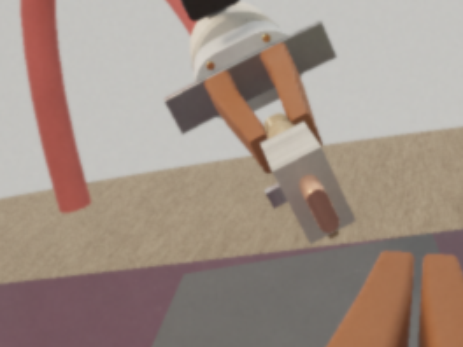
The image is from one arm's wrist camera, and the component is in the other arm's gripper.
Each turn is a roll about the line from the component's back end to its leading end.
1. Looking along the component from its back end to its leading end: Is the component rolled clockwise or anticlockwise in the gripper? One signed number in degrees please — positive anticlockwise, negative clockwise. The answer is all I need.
0
